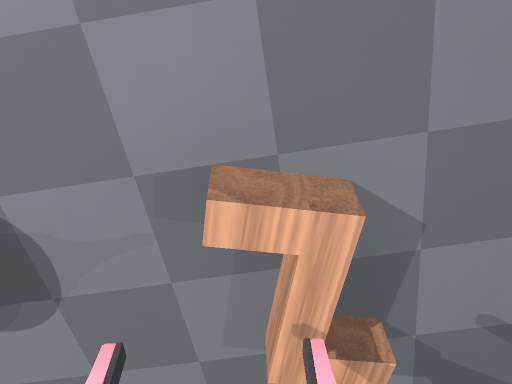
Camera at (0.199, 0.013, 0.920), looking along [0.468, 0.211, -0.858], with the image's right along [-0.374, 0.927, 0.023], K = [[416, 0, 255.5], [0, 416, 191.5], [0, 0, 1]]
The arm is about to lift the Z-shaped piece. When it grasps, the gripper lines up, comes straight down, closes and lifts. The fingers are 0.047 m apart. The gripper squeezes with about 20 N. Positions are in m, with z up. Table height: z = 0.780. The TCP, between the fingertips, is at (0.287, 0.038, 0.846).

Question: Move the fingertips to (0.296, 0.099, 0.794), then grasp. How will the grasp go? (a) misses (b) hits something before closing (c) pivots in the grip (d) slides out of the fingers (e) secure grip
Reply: b

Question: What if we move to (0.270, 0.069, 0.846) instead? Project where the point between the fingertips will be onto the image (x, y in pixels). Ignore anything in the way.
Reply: (346, 333)
